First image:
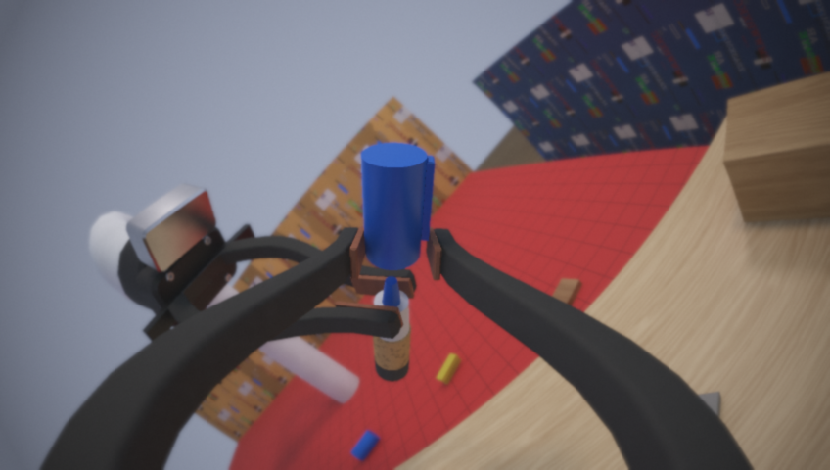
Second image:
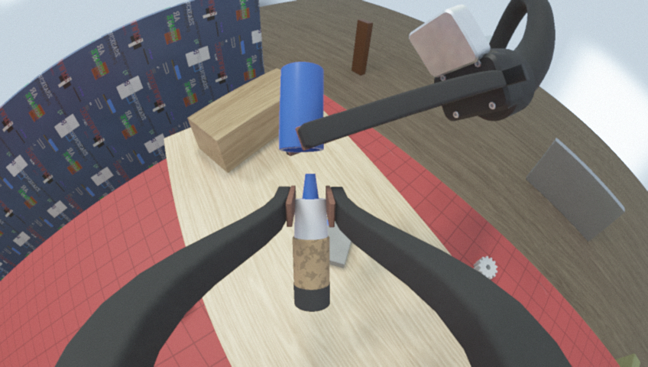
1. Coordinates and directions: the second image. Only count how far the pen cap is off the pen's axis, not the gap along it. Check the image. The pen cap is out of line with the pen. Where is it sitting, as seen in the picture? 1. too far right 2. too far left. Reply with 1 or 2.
2
